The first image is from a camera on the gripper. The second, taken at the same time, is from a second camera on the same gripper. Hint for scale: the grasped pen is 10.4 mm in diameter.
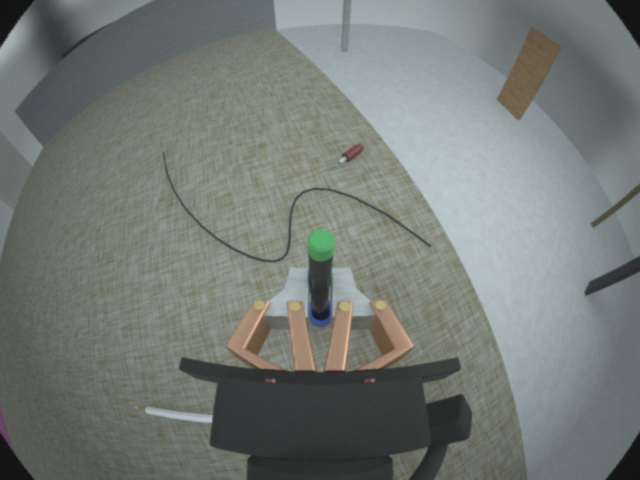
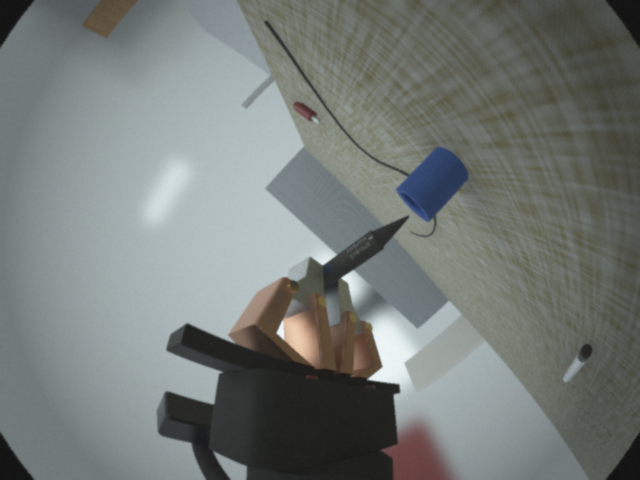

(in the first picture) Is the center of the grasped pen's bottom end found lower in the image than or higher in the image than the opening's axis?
lower
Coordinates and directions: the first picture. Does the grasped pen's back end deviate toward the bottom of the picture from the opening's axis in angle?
no
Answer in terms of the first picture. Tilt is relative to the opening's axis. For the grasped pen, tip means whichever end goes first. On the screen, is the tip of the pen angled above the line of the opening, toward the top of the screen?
No
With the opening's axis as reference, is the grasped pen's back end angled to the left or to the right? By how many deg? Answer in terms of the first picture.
right, 1 deg
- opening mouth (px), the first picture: x=320, y=311
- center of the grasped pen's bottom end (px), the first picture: x=318, y=312
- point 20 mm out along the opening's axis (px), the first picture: x=320, y=307
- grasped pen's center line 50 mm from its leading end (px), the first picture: x=319, y=282
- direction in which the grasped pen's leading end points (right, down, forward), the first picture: [-0.01, 0.59, 0.81]
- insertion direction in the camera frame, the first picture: [0.00, 0.42, 0.91]
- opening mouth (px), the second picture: x=412, y=205
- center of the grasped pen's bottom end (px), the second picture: x=409, y=216
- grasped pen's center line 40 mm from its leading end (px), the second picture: x=339, y=266
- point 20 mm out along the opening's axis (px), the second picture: x=381, y=236
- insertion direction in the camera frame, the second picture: [0.69, -0.70, -0.19]
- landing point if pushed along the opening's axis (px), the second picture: x=416, y=208
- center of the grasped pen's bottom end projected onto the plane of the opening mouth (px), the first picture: x=318, y=313
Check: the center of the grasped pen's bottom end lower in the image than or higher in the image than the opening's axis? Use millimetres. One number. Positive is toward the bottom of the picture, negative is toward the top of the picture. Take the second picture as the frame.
+2.2
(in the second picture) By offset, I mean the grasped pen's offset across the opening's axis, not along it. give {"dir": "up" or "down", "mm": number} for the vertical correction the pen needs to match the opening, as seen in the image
{"dir": "up", "mm": 2.2}
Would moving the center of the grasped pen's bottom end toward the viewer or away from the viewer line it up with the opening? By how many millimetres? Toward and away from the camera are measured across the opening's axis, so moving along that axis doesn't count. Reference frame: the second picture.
away, 0.5 mm
